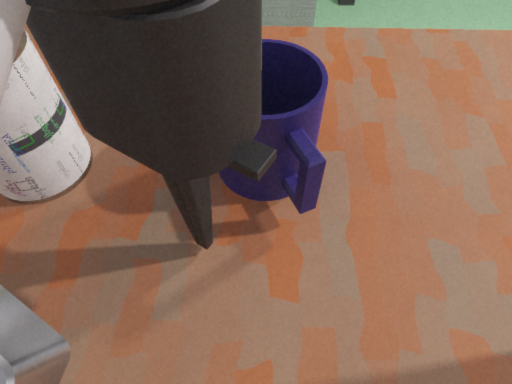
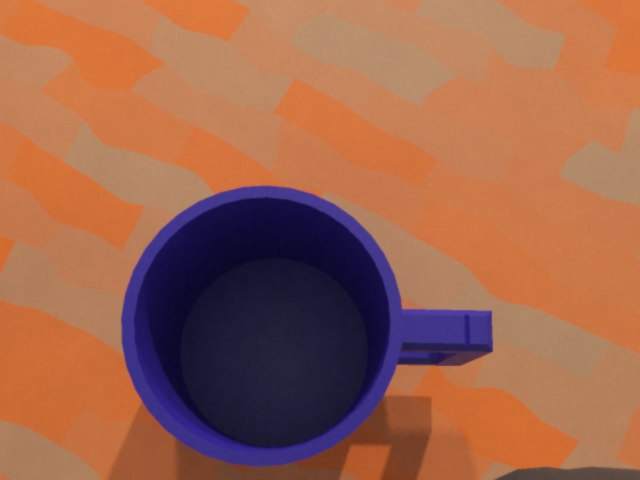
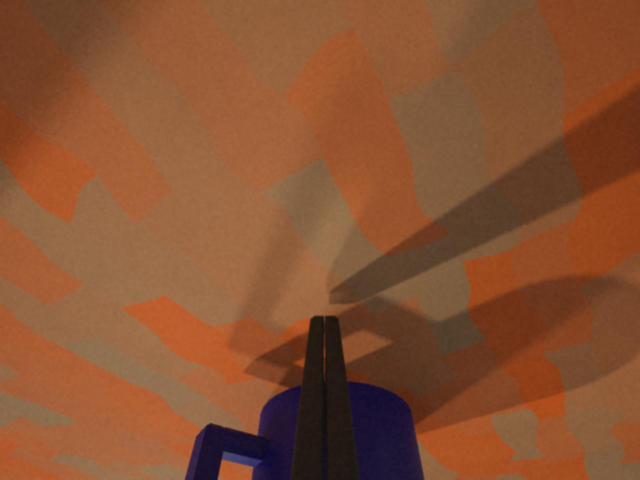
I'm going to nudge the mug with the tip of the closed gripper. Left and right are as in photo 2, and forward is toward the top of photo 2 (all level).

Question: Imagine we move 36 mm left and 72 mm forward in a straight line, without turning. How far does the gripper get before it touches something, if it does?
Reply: About 41 mm
